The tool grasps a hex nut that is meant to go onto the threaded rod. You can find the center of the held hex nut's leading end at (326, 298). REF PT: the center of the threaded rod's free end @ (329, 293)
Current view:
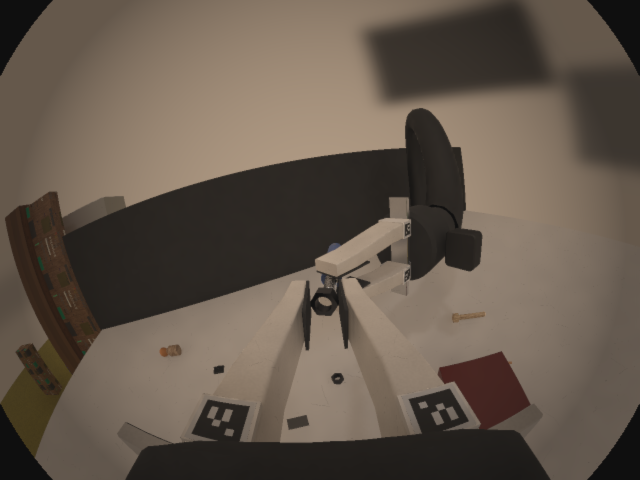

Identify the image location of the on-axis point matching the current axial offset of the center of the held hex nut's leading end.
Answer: (328, 300)
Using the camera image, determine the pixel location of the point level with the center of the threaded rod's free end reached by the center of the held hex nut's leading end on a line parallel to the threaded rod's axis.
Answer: (327, 291)
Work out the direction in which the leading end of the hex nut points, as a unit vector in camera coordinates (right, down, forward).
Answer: [0.23, -0.21, 0.95]
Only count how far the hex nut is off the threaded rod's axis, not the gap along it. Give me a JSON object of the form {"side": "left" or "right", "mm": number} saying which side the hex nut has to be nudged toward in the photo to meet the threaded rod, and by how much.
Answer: {"side": "right", "mm": 1.6}
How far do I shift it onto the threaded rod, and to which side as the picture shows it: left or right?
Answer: 1.6 mm to the right
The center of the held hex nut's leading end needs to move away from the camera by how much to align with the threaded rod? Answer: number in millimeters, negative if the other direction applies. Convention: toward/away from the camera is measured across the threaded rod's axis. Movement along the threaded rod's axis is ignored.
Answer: 1.3
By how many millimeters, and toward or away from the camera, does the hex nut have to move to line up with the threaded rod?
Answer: 1.3 mm away from the camera.
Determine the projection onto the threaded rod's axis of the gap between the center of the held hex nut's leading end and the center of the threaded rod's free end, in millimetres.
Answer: 11.8
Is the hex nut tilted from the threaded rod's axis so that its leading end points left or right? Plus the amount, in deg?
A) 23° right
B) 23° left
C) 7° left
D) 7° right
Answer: D
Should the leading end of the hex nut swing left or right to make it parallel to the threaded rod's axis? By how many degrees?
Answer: 7° left
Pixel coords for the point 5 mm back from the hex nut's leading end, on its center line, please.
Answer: (324, 302)
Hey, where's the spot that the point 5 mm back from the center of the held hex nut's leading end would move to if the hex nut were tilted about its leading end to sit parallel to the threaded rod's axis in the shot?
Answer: (325, 302)
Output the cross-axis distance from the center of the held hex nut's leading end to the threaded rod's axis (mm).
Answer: 2.1
